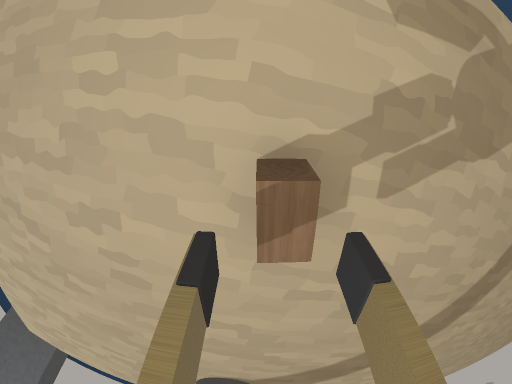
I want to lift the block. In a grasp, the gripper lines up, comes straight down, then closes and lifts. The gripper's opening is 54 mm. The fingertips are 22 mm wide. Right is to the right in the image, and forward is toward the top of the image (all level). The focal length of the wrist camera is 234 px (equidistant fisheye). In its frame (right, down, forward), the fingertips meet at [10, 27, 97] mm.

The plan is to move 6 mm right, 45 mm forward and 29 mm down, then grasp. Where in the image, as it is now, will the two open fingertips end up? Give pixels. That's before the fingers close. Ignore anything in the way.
[234, 136] and [347, 140]

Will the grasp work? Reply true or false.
false
